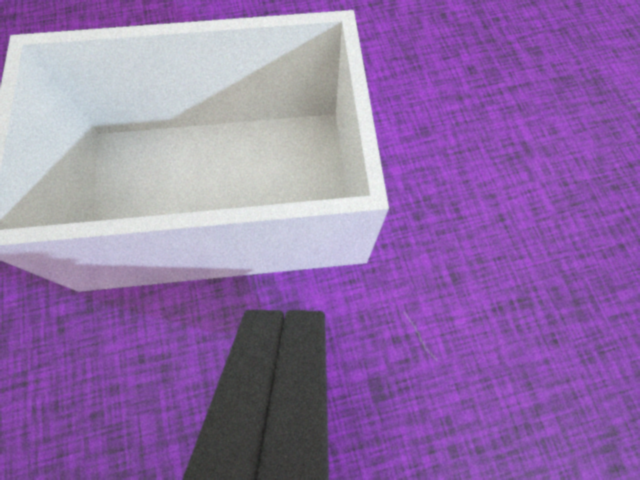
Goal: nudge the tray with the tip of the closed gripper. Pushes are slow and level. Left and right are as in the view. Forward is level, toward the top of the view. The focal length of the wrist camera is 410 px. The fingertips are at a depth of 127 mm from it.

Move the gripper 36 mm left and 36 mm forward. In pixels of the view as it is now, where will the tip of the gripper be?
[181, 226]

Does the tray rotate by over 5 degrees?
Yes

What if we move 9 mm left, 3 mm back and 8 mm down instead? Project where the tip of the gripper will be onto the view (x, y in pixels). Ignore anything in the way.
[258, 346]

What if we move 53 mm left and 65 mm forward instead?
[144, 151]

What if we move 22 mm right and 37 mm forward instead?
[354, 224]

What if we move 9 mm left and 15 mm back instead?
[254, 385]
